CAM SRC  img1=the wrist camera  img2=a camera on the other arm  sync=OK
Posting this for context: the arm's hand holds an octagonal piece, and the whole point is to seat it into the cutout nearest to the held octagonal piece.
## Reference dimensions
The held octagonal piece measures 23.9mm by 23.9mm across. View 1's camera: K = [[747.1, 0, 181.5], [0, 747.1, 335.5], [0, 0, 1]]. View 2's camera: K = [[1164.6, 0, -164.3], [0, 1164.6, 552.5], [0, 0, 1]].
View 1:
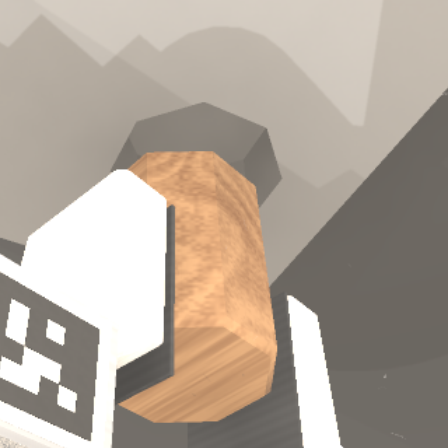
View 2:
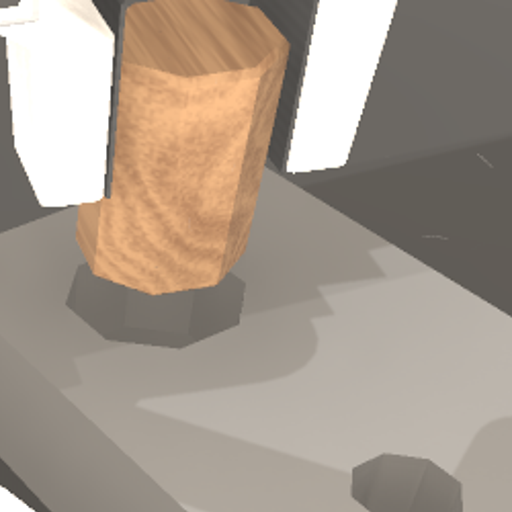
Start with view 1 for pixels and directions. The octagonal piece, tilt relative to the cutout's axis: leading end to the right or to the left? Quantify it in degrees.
Left, 1°
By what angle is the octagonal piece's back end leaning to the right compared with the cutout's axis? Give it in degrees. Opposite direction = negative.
1
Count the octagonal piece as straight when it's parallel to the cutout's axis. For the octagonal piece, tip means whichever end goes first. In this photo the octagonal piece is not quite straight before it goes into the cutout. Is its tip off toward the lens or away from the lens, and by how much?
Away from the lens, 2°
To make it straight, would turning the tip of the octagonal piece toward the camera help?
Yes
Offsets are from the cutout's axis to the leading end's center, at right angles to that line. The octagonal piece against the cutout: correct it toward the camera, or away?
toward the camera
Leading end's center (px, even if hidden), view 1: [180, 207]
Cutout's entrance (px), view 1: [196, 174]
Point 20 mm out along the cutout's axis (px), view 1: [199, 264]
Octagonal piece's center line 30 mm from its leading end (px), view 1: [185, 353]
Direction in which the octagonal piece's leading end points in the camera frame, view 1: [-0.03, -0.78, 0.62]
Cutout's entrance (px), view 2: [155, 294]
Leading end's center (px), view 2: [158, 249]
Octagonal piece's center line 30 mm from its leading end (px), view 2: [187, 64]
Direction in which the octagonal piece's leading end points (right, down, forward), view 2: [0.08, 0.65, 0.75]
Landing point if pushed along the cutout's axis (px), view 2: [154, 282]
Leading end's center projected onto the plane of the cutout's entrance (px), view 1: [179, 182]
